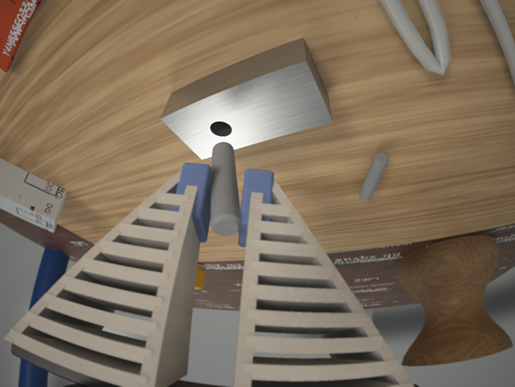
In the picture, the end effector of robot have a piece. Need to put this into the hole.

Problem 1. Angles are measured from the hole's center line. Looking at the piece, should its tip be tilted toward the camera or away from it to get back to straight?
toward

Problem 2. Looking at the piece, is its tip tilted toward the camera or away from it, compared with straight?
away

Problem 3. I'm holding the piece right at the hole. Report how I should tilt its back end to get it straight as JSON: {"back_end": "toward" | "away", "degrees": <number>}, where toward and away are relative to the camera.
{"back_end": "away", "degrees": 21}

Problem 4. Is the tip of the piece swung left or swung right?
It's swung left.

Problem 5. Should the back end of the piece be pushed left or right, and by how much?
Left, 6°

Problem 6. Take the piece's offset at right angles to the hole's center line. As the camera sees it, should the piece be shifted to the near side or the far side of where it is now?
the far side

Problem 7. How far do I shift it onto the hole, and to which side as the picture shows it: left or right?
2 mm to the left
